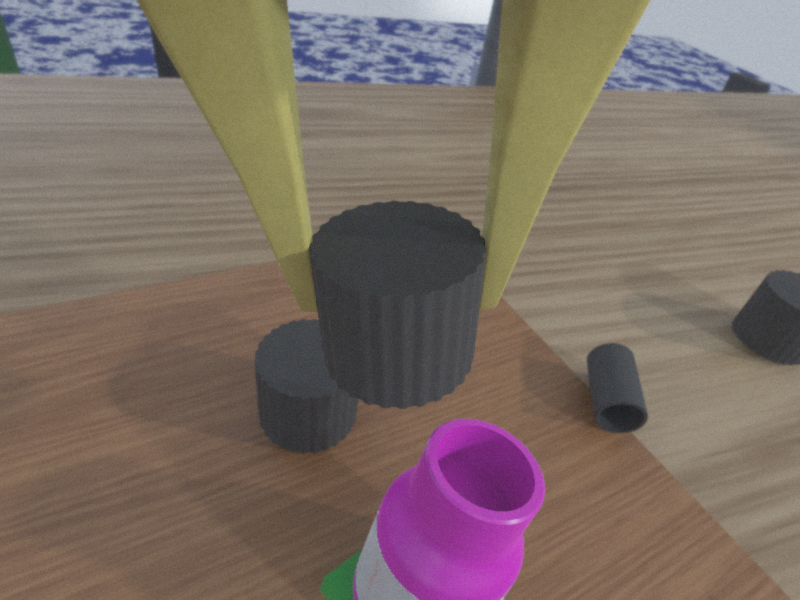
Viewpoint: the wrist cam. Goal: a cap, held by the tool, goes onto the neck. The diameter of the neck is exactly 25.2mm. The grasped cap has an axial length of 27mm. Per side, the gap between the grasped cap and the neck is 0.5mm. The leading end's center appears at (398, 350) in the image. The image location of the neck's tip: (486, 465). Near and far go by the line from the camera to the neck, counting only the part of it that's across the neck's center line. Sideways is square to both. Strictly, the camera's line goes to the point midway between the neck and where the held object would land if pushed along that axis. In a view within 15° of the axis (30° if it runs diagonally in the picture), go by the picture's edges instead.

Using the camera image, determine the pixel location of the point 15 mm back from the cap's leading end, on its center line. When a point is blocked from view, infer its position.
(398, 295)

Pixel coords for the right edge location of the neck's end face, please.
(543, 491)

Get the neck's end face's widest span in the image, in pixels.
126

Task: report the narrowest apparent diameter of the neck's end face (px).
86

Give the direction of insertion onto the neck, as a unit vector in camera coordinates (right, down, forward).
[-0.26, 0.80, 0.54]

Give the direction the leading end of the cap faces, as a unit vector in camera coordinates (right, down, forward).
[0.00, 0.78, 0.63]

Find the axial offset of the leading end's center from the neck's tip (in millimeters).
10

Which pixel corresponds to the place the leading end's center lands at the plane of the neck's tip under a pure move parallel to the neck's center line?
(387, 382)

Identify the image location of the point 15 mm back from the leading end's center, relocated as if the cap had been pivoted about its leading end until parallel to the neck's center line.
(417, 293)

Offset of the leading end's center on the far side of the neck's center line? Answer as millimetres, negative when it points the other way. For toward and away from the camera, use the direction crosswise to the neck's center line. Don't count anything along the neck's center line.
10

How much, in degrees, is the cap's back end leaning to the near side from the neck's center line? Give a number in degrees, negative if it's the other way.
10

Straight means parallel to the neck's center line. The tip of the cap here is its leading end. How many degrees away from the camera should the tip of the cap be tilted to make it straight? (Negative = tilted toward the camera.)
-10°

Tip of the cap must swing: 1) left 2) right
1

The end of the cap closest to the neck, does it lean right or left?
It leans right.
